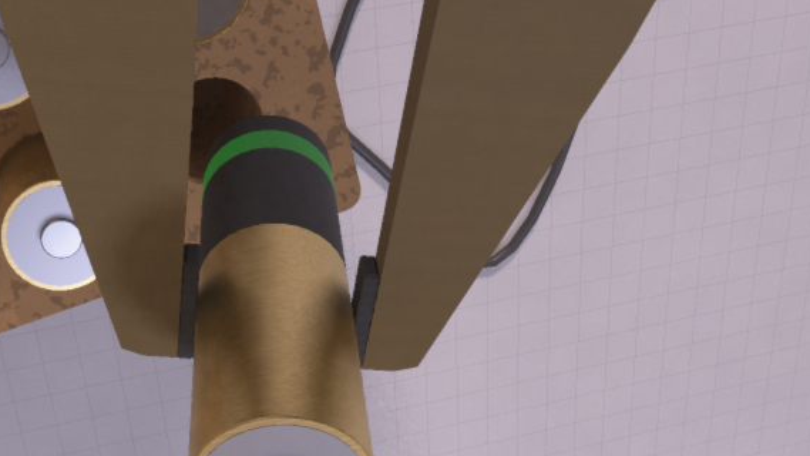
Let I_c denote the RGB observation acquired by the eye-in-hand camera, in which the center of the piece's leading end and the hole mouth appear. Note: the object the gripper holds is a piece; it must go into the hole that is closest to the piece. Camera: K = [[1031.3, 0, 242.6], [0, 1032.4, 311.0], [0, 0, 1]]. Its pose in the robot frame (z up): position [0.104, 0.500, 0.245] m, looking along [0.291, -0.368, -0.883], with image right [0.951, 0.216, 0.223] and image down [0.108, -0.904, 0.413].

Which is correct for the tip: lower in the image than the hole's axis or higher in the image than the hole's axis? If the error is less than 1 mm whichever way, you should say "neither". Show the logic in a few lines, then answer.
Tip at [267, 172], hole at [213, 131]
Gap along the axis ≈ 44.1 mm
Pushed straight in, it lands at [214, 107]
Its miss has a component of 23.0 px toward the top of the picture
Scale that way ≈ 4.85 px/mm
Offset = 23.0 / 4.85 = 4.7 mm
Final answer: higher
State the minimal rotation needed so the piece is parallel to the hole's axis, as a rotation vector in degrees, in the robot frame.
[-15, 9, 0]
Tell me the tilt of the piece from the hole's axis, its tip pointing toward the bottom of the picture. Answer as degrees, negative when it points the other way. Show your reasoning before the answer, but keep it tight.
Tip at [267, 172]
50 mm back along its center line: [276, 369]
If it were straight, that would be at [367, 292]
The difference has a component of 76.7 px toward the bottom of the picture
At about 7.26 px/mm, that's 76.7 / 7.26 = 10.6 mm
Its tail end leans asin(10.6 / 50) = 12° that way, so its tip points toward the top of the picture
Final answer: -12
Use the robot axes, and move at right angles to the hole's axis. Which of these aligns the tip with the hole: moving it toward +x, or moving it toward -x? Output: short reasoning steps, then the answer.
Move to the right ≈ -0.2 mm, along [0.98, 0.22, 0.00]
Move toward the bottom of the picture ≈ 4.8 mm, along [0.22, -0.98, 0.00]
x: -0.2 × 0.98 + 4.8 × 0.22 = 0.9 mm
Final answer: +x
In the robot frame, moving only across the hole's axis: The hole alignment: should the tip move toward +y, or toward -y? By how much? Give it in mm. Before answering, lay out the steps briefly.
Move to the right ≈ -0.2 mm, along [0.98, 0.22, 0.00]
Move toward the bottom of the picture ≈ 4.8 mm, along [0.22, -0.98, 0.00]
y: -0.2 × 0.22 + 4.8 × -0.98 = -4.7 mm
Final answer: 4.7 mm -y
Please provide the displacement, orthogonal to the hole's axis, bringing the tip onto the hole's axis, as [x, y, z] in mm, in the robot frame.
[0.8, -4.7, 0.0]
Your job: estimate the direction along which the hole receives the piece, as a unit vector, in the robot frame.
[0.00, 0.00, -1.00]
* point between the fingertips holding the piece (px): [269, 354]
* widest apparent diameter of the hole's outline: 106 px
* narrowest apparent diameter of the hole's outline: 101 px
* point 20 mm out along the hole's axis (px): [234, 158]
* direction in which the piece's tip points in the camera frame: [0.00, -0.61, 0.80]
